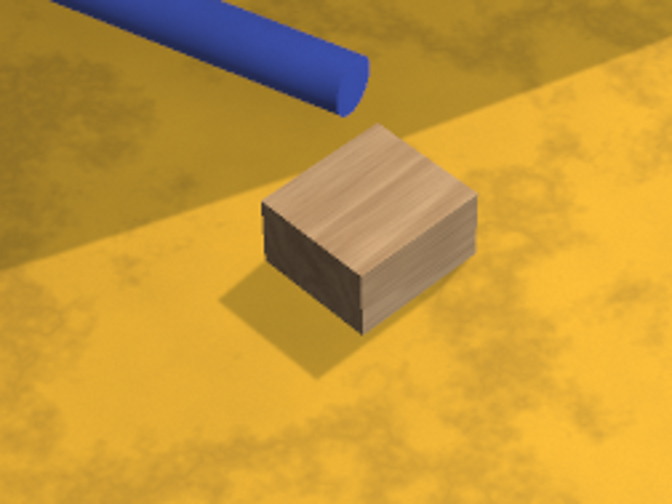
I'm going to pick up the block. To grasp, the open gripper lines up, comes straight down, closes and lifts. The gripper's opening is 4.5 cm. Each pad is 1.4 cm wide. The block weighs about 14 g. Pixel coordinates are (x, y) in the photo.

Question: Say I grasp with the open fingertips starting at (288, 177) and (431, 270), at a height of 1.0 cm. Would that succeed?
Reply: Yes.
